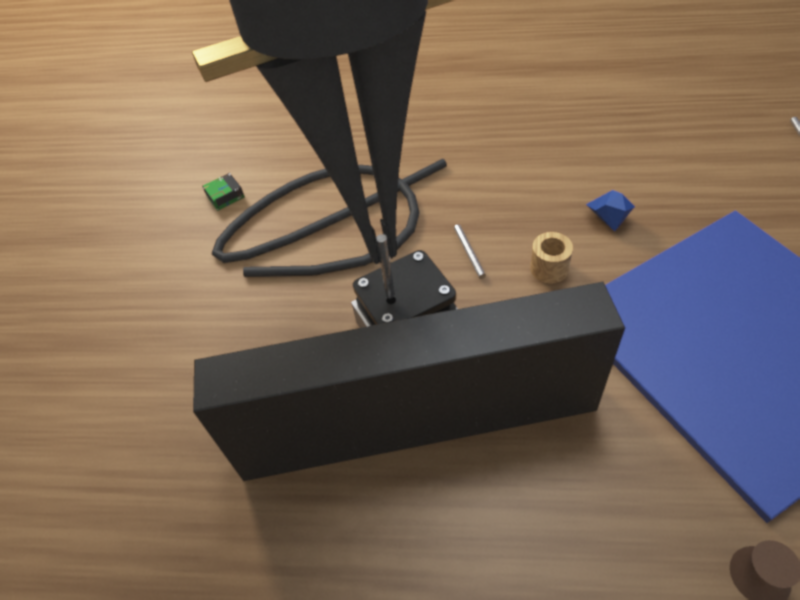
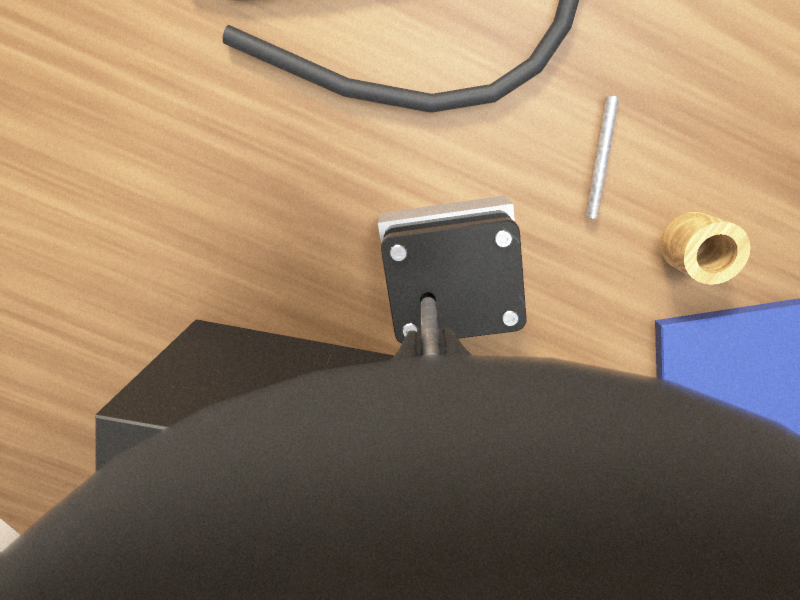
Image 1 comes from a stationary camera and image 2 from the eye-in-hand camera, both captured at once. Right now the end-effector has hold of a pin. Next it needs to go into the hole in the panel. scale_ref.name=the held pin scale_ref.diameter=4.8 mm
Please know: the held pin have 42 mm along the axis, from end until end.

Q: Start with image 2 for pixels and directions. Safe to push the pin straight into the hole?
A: Yes. It's lined up and straight, so guide it straight in.
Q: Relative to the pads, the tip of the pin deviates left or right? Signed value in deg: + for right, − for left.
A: 0
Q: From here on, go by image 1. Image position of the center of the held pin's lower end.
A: (390, 294)
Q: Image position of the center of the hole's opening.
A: (391, 300)
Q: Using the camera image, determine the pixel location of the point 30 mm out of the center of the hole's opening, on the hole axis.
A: (385, 262)
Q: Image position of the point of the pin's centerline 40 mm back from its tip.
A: (381, 241)
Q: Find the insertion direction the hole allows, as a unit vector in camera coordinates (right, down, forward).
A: [0.08, 0.60, 0.80]
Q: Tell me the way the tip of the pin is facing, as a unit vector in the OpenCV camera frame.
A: [0.08, 0.60, 0.80]
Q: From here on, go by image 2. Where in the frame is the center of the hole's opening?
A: (427, 299)
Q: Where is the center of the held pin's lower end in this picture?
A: (428, 304)
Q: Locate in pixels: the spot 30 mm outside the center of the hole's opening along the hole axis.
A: (430, 335)
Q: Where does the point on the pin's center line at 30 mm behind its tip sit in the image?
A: (430, 342)
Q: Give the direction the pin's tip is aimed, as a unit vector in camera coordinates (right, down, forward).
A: [0.03, -0.33, 0.94]
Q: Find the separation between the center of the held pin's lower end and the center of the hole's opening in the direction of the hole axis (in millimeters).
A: 4.7 mm
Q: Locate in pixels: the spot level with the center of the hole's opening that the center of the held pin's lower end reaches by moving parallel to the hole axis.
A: (427, 299)
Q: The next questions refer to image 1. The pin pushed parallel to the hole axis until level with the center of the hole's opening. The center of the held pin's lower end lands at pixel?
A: (391, 300)
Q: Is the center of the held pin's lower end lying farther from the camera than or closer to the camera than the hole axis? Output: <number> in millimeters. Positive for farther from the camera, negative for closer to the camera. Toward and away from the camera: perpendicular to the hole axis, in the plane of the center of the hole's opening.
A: 0.1
